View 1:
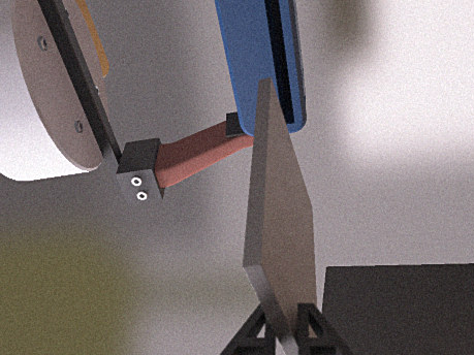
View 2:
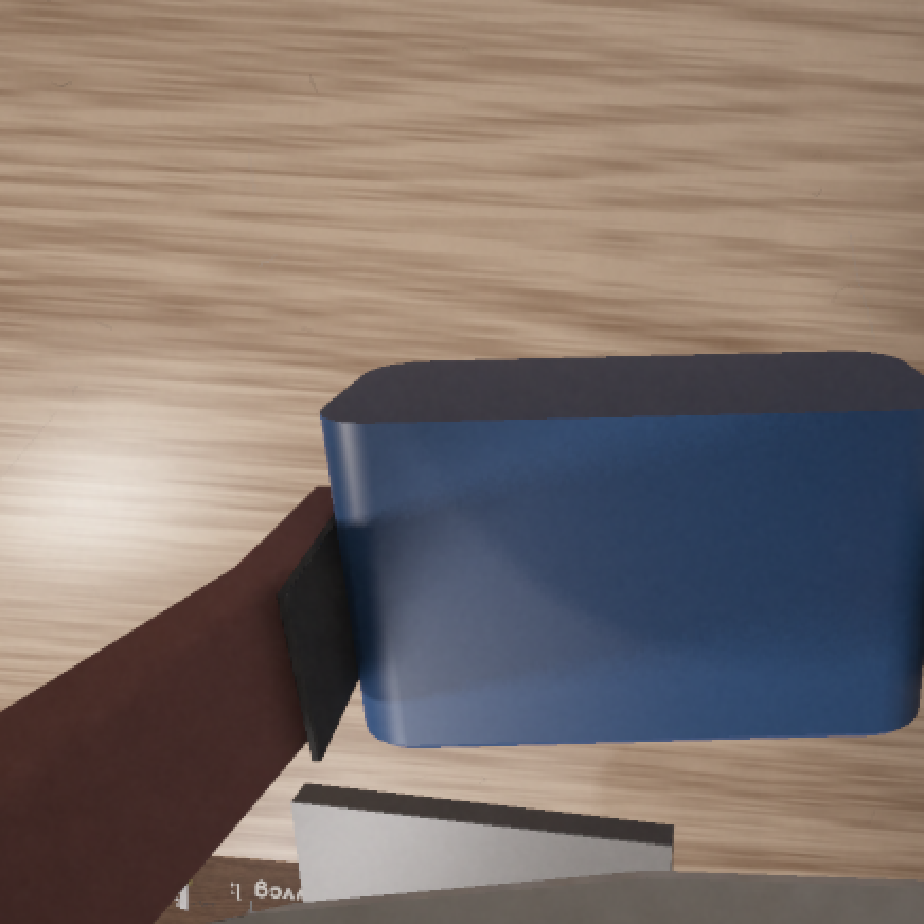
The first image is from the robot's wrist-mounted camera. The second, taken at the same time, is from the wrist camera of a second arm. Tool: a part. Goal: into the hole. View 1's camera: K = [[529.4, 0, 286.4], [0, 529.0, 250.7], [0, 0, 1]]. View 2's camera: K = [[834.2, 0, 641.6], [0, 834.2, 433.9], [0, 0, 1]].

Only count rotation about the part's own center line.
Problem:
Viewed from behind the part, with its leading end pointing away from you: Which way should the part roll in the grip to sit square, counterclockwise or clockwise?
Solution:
Clockwise

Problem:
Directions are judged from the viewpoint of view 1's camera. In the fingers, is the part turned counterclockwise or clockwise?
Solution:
Counterclockwise
